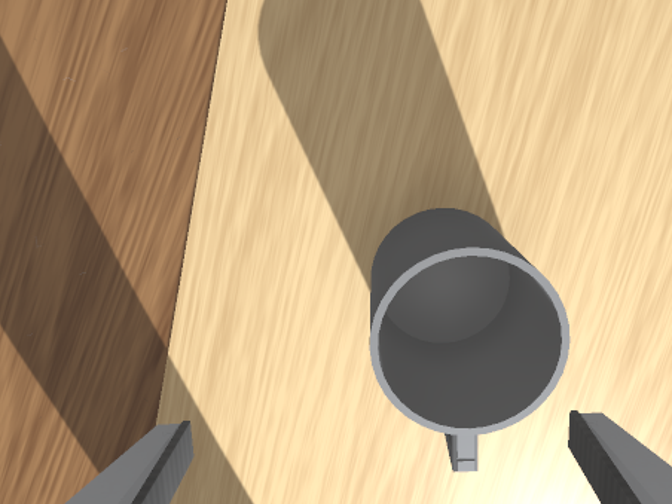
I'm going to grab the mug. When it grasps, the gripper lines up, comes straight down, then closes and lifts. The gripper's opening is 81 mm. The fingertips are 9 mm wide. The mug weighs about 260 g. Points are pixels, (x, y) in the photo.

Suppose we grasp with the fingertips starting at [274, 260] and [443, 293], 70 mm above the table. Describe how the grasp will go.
It's held firmly, and lifts cleanly.
